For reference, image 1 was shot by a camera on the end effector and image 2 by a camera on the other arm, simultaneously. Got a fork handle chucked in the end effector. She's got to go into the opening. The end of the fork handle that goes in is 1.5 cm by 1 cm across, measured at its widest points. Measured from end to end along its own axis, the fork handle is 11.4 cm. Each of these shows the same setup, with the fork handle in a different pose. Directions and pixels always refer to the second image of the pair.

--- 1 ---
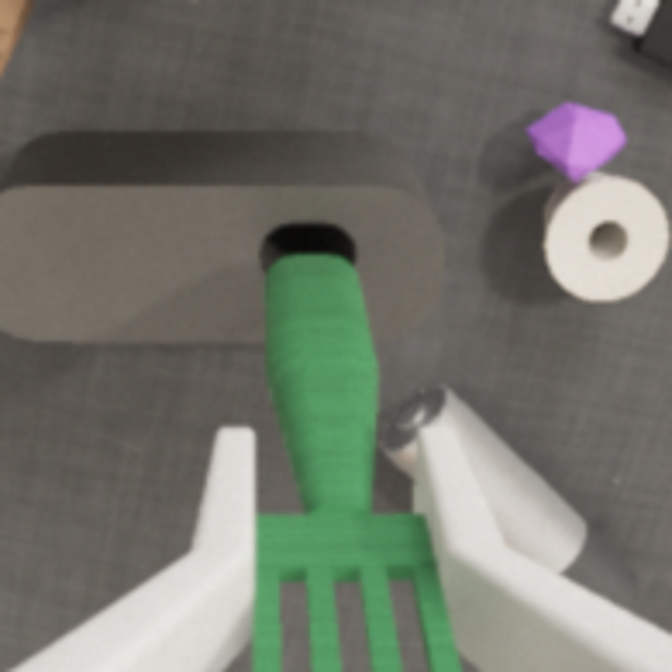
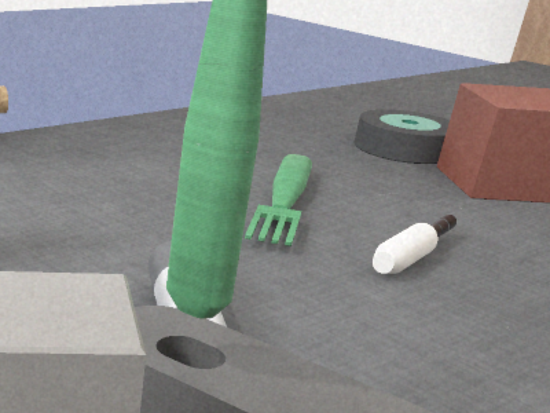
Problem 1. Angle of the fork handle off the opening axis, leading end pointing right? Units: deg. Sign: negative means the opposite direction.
0
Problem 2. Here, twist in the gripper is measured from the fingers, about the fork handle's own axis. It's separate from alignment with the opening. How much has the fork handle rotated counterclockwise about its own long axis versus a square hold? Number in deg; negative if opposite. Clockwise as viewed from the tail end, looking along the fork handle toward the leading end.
0
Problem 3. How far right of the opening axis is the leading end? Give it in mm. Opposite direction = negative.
0.0
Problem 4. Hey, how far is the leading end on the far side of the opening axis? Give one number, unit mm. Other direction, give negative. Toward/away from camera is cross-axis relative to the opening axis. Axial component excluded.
0.0
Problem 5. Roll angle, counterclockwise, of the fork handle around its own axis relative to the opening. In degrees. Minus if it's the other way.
0
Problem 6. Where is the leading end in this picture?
[196, 310]
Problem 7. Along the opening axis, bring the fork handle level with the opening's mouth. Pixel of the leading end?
[190, 351]

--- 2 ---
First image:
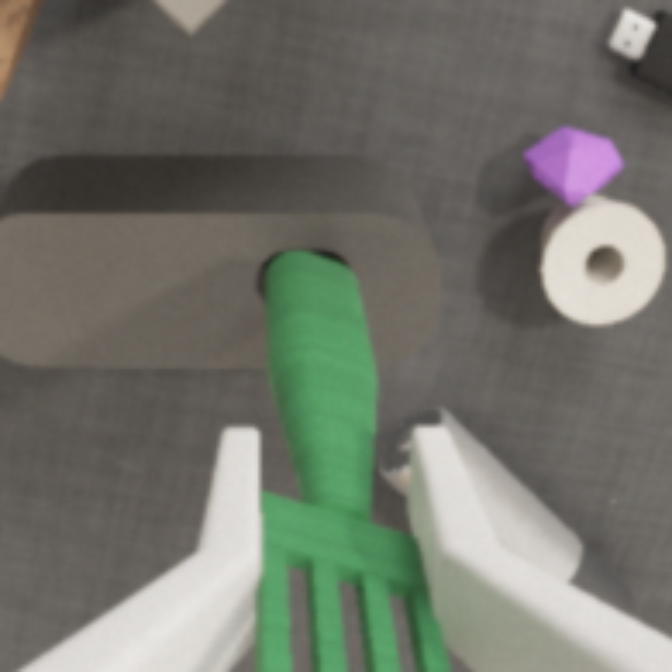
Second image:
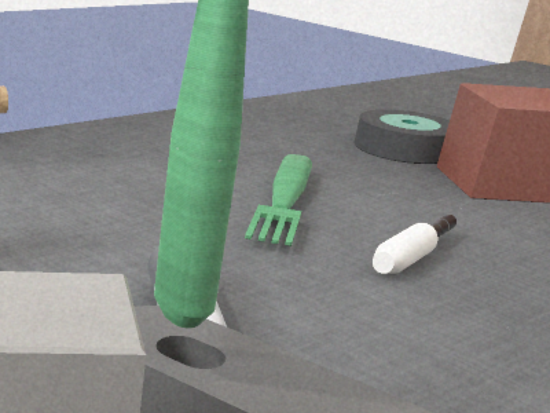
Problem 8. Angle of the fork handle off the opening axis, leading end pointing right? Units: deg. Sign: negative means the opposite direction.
0
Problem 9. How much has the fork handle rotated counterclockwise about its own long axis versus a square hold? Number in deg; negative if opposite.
-20
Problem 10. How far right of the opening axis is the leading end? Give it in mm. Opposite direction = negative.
-2.9
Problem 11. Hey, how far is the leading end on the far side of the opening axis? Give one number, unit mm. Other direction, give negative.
-3.6
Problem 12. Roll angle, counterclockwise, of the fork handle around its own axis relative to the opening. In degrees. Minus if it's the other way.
-20
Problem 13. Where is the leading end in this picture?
[181, 318]
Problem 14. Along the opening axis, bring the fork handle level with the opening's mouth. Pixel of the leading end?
[176, 358]
